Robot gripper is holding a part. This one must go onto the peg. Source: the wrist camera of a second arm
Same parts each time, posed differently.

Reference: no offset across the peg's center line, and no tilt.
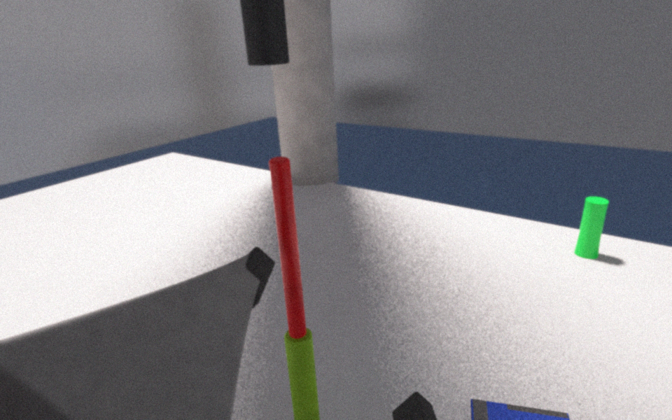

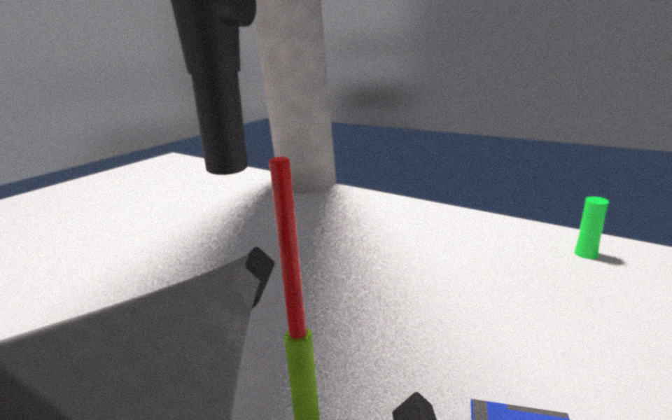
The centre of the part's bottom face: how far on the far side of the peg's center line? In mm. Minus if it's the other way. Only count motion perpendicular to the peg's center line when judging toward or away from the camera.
-7.7
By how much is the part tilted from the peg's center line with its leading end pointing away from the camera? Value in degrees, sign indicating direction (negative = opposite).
3
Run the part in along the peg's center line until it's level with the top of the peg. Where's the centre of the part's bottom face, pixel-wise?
[227, 172]

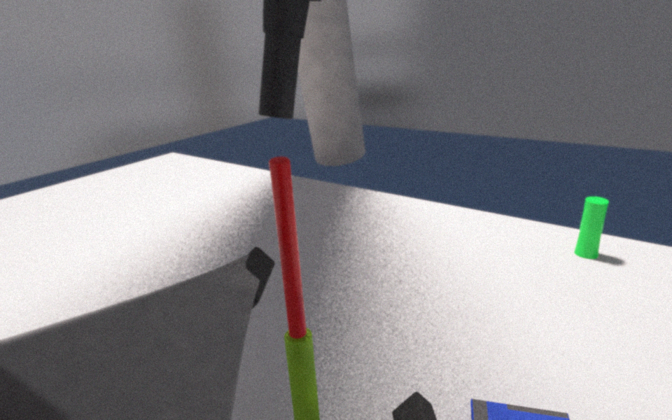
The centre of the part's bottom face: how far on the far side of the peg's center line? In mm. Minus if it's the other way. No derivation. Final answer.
15.5
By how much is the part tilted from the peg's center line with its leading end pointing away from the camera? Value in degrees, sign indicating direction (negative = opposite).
-8
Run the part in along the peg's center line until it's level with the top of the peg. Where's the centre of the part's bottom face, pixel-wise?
[278, 145]

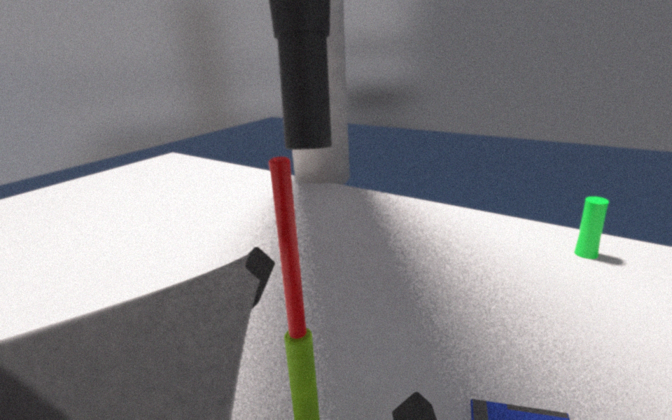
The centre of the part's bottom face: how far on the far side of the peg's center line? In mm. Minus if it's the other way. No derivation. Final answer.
-21.6
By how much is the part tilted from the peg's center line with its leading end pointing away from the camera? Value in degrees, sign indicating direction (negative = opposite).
-10
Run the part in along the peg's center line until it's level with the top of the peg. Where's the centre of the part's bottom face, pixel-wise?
[311, 180]

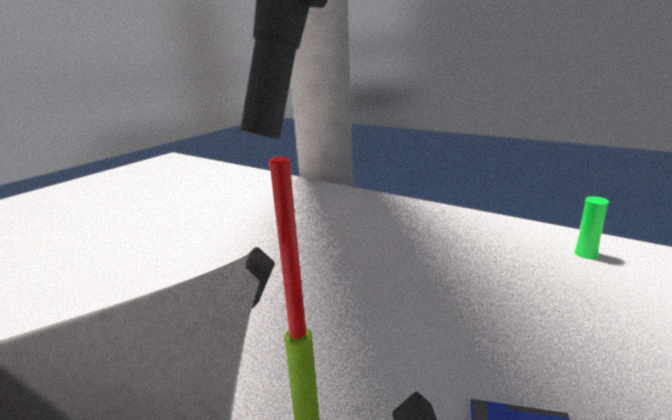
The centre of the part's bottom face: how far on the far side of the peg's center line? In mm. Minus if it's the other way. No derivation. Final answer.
-3.5
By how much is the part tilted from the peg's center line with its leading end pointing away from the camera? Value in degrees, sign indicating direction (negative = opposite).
-11
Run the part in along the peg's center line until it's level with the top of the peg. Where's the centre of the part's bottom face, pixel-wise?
[263, 163]

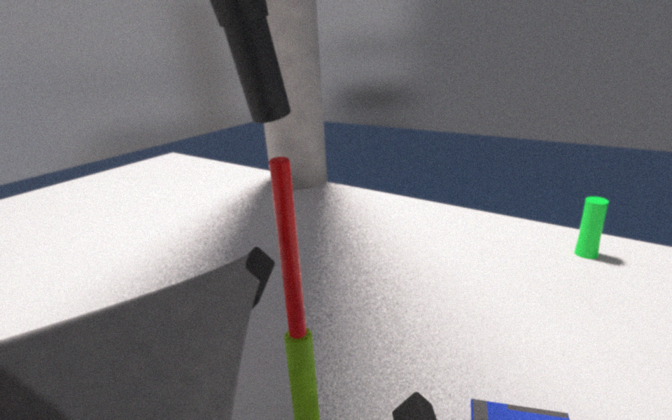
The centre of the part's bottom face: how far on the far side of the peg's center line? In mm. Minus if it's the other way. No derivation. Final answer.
-1.0
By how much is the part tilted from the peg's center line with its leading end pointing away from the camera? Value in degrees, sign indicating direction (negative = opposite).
6
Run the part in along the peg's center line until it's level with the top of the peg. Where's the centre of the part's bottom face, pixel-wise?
[276, 160]

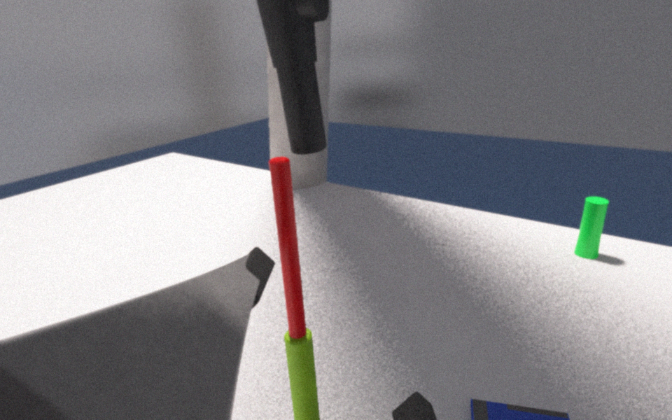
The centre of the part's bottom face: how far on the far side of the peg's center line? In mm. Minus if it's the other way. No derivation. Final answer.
5.0
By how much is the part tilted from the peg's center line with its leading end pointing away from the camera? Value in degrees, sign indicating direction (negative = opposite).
1
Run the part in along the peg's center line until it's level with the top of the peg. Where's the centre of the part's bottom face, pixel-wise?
[309, 151]

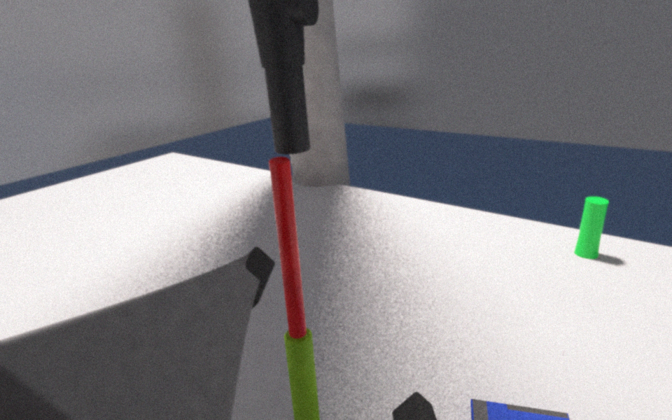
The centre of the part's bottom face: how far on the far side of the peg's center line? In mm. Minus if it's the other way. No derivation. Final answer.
7.5
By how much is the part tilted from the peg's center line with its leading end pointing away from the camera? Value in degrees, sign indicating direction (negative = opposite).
-1
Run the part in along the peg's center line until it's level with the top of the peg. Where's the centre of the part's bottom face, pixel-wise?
[292, 151]
